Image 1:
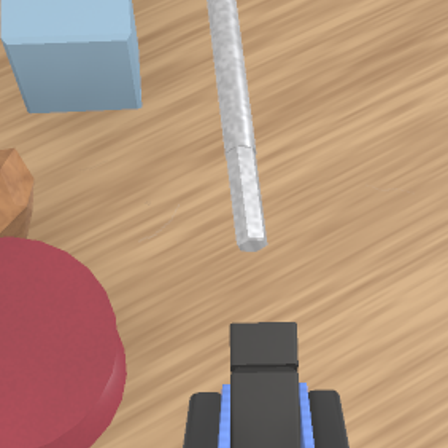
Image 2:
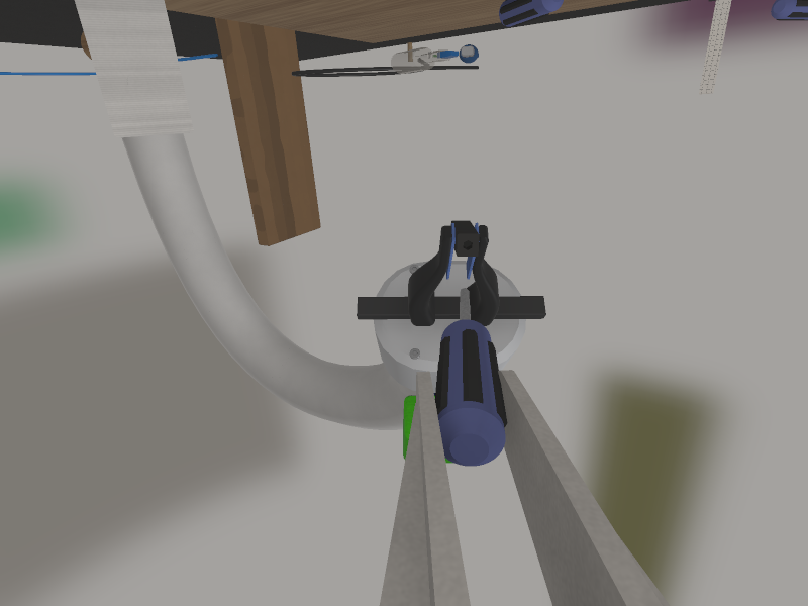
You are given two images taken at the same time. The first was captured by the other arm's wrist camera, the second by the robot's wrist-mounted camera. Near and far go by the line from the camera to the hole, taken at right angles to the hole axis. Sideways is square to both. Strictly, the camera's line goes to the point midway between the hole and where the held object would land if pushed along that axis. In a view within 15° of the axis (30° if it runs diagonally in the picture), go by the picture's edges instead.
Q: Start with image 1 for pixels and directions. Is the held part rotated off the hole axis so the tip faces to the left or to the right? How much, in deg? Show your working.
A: Tip at (252,246)
20 mm back along its center line: (230,70)
If it were straight, that would be at (249,71)
The difference has a component of 19.2 px to the left
At about 9.82 px/mm, that's 19.2 / 9.82 = 2.0 mm
Its tail end leans asin(2.0 / 20) = 6° that way, so its tip points to the right
Answer: 6° right
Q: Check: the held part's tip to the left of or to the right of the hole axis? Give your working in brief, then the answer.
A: Tip at (252,246), hole at (263,335)
Gap along the axis ≈ 3.1 mm
Pushed straight in, it lands at (252,275)
Its miss has a component of 9.5 px to the left
Scale that way ≈ 9.91 px/mm
Offset = 9.5 / 9.91 = 1.0 mm
Answer: Left
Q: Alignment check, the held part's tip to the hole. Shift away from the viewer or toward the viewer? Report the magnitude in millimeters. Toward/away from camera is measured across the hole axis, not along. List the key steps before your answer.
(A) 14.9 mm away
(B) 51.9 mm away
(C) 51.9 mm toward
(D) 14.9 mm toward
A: Image 1: tip at (252,246), hole at (263,335)
Image 2: tip at (464,291), hole at (467,245)
Let g be the gap along the axis, d the offset away from image 1's camera, and s the offset to the right in image 1
s ≈ -1.0 mm
In image 1 it looks 8.5 mm out along the axis: 0.93 g - 0.38 d = 8.5
In image 2 it looks 13.0 mm out along the axis: 0.26 g - 0.85 d + 0.45 s = 13.0
Solving: g = 3.1 mm, d = -14.9 mm
Answer: A
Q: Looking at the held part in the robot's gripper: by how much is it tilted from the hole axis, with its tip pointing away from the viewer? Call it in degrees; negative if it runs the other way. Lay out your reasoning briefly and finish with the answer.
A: Tip at (252,246)
20 mm back along its center line: (230,70)
If it were straight, that would be at (249,71)
The difference has a component of 1.9 px toward the viewer
At about 6.48 px/mm, that's 1.9 / 6.48 = 0.3 mm
Its tail end leans asin(0.3 / 20) = 1° that way, so its tip points away from the viewer
Answer: 1
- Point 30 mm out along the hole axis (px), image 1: (258,105)
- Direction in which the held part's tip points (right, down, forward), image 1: [0.13, 0.93, -0.33]
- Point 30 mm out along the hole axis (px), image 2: (481,272)
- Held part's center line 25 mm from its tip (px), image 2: (465,323)
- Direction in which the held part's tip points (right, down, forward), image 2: [0.12, -0.37, 0.92]
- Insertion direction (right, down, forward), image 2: [0.02, -0.36, 0.93]
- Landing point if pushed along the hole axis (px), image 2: (463,288)
